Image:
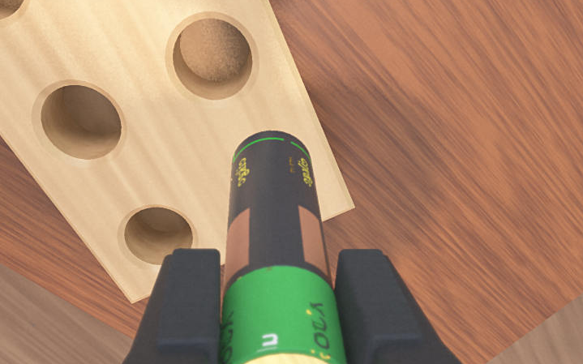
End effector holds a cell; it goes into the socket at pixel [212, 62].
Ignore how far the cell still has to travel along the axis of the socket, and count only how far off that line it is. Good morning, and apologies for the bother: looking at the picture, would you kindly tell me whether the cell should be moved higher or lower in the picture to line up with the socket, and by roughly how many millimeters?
Higher, by 20.9 mm

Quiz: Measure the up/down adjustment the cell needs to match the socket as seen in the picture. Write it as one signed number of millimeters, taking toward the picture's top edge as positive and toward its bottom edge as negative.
+20.9 mm

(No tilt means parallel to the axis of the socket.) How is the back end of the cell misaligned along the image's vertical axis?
Tilted down

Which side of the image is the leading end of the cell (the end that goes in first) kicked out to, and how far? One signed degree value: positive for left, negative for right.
-3°

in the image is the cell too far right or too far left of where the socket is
too far right

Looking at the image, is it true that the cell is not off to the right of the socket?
No

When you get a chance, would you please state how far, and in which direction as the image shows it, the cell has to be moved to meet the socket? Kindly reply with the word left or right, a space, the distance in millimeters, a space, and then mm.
left 14.6 mm
